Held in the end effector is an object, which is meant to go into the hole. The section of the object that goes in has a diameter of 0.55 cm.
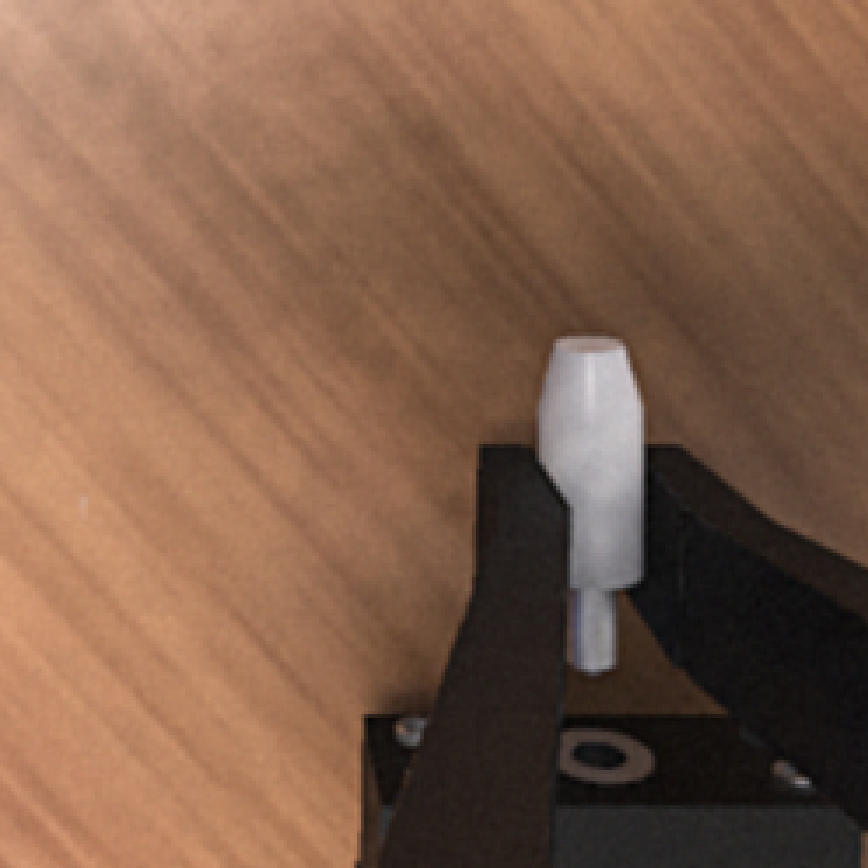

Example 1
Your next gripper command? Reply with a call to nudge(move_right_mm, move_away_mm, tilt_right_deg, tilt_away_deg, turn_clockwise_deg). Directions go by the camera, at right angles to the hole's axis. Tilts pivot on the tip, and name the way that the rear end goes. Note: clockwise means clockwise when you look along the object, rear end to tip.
nudge(1.2, -4.2, 3, 0, 0)
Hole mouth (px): x=599, y=755
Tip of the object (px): x=592, y=665
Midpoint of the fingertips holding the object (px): x=576, y=517
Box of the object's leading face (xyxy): [574, 657, 609, 673]
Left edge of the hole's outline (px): x=570, y=751
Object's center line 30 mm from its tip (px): x=589, y=400
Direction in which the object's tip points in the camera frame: [0.05, 0.98, 0.17]
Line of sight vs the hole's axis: 62°
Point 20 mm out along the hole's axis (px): x=607, y=580
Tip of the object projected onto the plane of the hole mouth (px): x=588, y=735
